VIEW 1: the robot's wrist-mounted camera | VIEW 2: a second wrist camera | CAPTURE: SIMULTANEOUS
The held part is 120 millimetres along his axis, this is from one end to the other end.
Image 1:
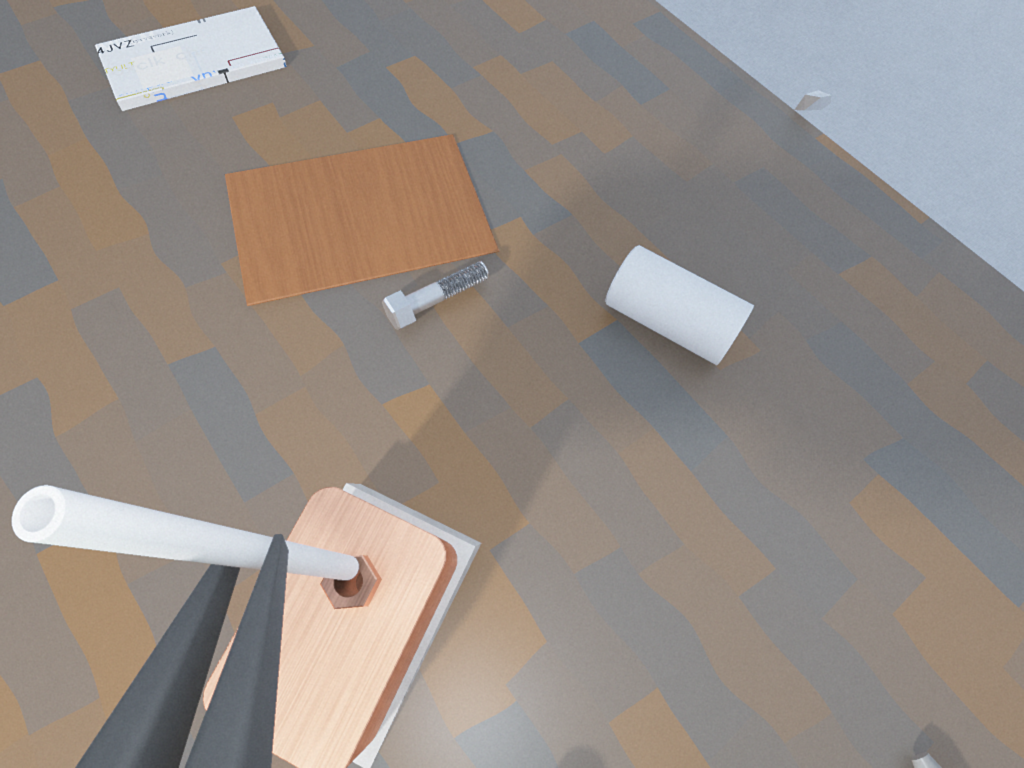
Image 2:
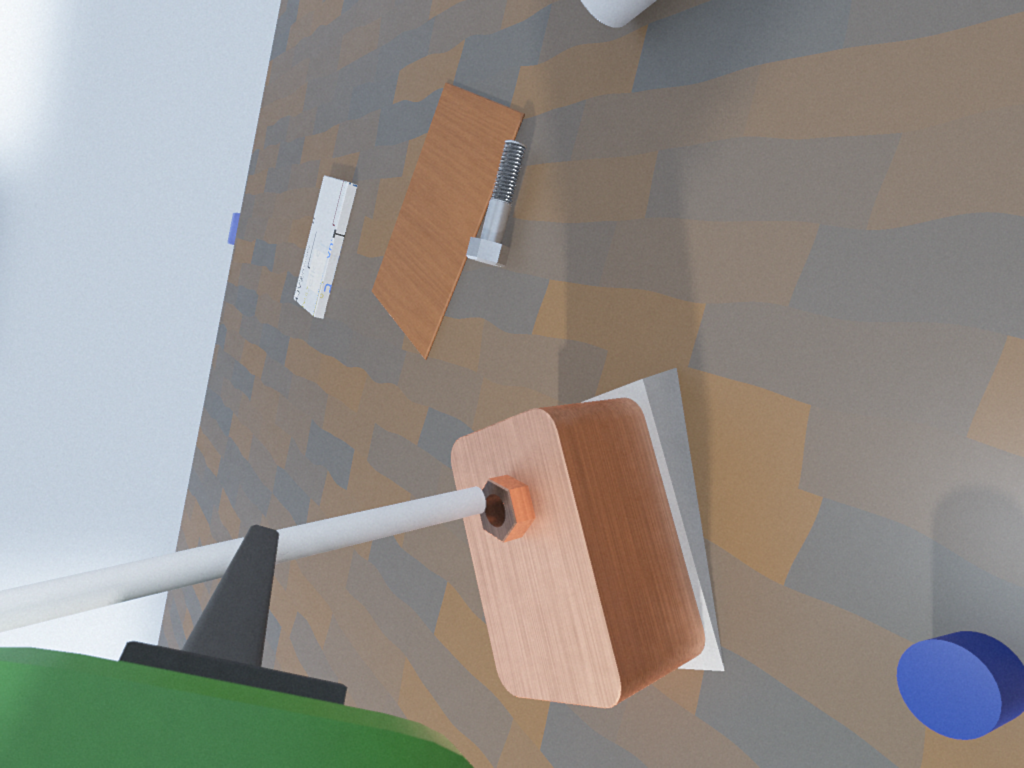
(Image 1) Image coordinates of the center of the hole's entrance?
(348, 581)

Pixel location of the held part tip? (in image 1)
(346, 567)

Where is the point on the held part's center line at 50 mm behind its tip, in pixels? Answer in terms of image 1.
(273, 554)

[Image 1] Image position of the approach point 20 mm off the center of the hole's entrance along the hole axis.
(329, 581)

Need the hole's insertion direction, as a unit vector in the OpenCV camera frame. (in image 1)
[0.02, 0.29, 0.96]

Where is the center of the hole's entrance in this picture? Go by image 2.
(494, 510)

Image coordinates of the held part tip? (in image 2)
(478, 499)

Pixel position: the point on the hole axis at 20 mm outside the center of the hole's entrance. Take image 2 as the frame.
(433, 525)

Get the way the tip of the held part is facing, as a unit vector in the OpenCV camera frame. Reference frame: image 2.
[0.81, -0.09, 0.58]

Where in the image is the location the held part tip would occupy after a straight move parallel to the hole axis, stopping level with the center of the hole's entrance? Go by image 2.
(488, 497)

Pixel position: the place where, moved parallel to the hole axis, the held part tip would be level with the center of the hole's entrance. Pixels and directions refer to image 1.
(349, 567)

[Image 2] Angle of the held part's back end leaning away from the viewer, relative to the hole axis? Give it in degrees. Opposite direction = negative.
5

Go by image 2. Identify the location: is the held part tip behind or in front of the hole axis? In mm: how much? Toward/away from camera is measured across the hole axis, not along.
Behind, 1.6 mm

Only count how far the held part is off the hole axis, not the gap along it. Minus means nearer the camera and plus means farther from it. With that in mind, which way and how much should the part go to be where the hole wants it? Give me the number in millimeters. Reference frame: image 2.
-1.6 mm
